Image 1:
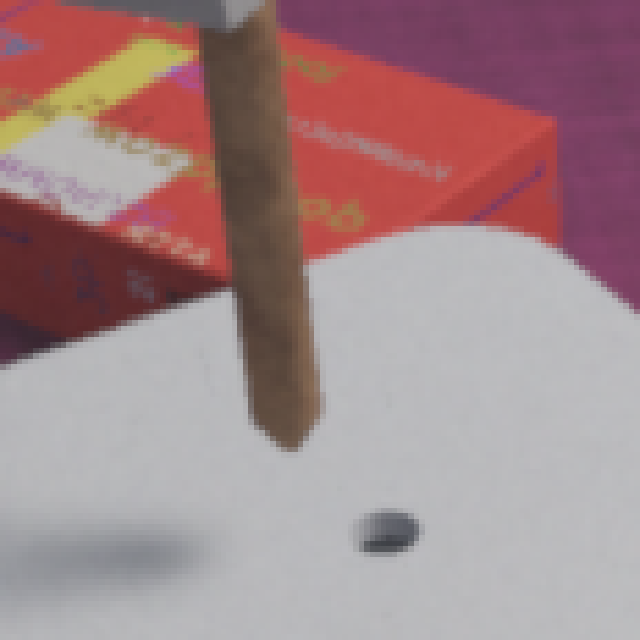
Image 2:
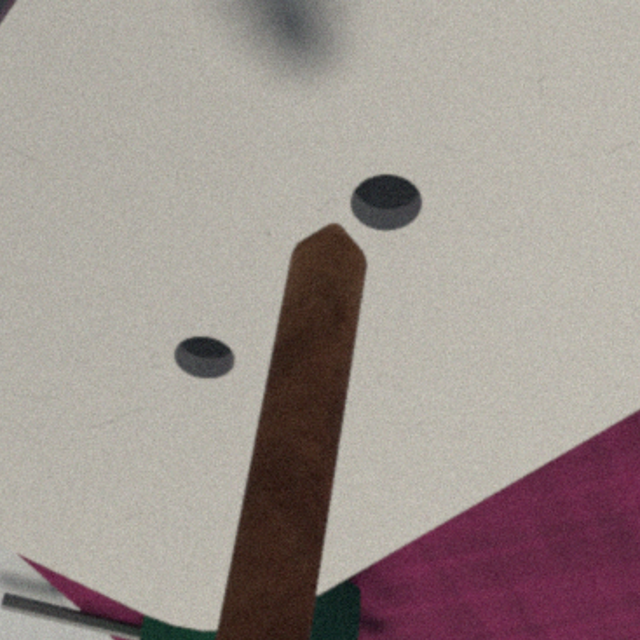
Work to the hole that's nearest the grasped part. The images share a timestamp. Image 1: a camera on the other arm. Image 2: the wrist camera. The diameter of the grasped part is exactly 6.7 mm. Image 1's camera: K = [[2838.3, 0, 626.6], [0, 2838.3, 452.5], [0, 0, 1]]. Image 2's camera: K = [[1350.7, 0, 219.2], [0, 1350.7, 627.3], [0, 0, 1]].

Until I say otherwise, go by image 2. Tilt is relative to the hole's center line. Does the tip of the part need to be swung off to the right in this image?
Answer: No.
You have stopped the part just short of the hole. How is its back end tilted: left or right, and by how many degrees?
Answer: Left, 3.2°
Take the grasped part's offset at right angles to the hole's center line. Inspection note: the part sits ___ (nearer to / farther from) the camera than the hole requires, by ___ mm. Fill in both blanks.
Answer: Nearer to, 6.7 mm
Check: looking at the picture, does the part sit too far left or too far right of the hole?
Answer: Too far left
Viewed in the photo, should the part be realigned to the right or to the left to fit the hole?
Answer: Right
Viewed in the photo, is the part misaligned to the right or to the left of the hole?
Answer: Left
